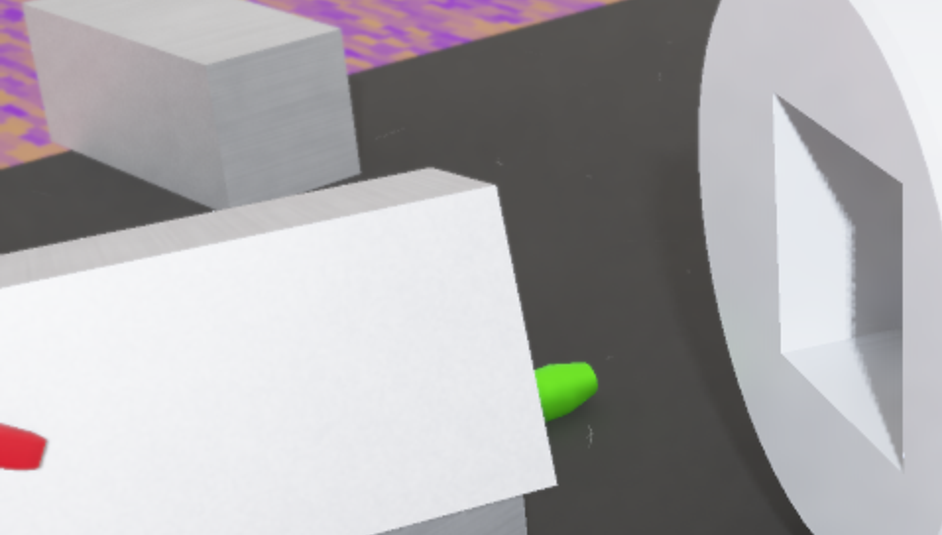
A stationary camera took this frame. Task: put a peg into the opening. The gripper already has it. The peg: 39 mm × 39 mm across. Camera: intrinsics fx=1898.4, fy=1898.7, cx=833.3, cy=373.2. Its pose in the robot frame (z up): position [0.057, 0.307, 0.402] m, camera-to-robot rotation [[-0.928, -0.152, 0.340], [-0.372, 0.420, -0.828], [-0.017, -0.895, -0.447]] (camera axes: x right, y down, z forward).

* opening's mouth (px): (835,277)
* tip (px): (490,318)
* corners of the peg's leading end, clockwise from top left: (430,167), (495,185), (557,484), (486,429)
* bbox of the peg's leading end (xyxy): [430, 167, 557, 484]
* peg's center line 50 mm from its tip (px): (105,408)
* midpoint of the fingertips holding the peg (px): (38,422)
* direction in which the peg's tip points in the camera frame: [0.90, -0.24, 0.36]
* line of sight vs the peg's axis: 78.7°
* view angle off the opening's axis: 67.8°
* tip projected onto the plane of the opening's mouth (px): (811,255)

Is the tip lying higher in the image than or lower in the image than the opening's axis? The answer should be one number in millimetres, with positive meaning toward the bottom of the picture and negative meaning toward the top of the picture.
-3.6

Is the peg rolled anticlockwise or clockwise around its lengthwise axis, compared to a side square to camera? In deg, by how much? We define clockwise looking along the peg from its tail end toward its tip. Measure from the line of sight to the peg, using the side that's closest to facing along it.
clockwise, 10.2°

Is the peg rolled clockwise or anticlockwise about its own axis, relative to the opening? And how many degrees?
anticlockwise, 15.0°

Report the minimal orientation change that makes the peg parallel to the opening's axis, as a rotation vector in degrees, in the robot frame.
[2, -1, 0]

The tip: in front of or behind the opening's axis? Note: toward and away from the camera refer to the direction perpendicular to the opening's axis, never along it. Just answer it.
behind

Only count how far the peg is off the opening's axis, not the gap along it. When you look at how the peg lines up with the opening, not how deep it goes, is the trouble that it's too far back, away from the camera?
Yes

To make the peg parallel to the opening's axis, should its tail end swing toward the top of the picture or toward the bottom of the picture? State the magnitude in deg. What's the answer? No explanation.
up, 2.2°

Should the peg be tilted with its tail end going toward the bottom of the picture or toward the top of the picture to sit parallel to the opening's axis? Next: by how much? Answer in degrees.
up, 2.2°

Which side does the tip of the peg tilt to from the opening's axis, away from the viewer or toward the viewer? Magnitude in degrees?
toward, 0.5°

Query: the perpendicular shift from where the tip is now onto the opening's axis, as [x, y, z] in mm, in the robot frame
[-6.1, 5.7, -0.1]
